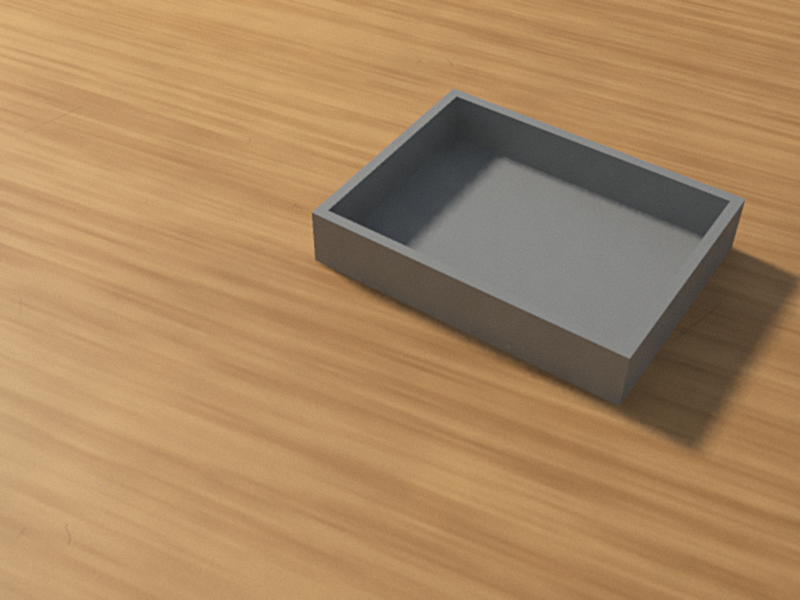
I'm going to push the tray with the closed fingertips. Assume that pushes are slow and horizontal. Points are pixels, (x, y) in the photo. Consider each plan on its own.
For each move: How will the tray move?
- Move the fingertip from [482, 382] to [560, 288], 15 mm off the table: It slides, and turns counterclockwise by about 15° (seen from above).
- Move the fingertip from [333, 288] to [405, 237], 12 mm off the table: It slides, and turns clockwise by about 15° (seen from above).
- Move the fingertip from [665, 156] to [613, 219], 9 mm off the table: It slides, and turns clockwise by about 15° (seen from above).
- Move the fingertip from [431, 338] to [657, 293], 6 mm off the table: It slides, and turns counterclockwise by about 35° (seen from above).
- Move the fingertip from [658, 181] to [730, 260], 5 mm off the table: It slides, and turns clockwise by about 15° (seen from above).
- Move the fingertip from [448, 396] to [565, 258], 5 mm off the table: It slides, and turns counterclockwise by about 25° (seen from above).
